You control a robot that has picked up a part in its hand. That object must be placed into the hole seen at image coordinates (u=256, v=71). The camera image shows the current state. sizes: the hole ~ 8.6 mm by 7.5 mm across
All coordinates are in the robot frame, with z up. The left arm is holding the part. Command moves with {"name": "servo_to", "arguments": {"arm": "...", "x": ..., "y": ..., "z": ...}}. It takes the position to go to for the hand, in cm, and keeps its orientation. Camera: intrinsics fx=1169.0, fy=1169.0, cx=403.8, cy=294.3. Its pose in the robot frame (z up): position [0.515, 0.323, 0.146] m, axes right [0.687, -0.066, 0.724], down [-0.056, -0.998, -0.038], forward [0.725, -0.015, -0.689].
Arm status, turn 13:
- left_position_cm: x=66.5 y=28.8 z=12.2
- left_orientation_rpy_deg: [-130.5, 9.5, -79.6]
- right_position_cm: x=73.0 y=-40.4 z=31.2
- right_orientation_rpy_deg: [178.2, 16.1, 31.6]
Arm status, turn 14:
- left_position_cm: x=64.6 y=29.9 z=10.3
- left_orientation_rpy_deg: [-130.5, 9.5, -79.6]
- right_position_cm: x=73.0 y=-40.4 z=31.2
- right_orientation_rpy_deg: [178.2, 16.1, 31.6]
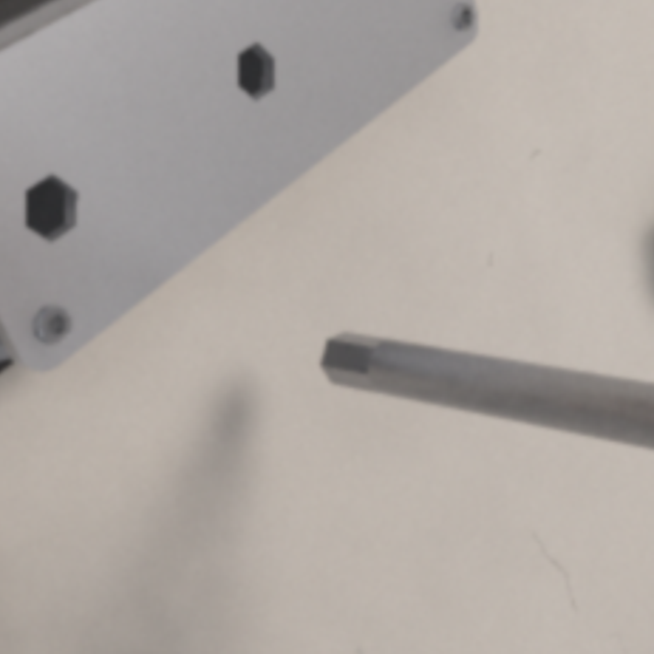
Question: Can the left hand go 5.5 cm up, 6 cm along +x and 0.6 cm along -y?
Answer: {"name": "servo_to", "arguments": {"arm": "left", "x": 70.6, "y": 29.3, "z": 15.8}}

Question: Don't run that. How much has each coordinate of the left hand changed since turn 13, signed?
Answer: x=-1.9 y=1.1 z=-1.9

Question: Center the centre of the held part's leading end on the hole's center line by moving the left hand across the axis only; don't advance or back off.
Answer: {"name": "servo_to", "arguments": {"arm": "left", "x": 63.6, "y": 34.0, "z": 11.0}}
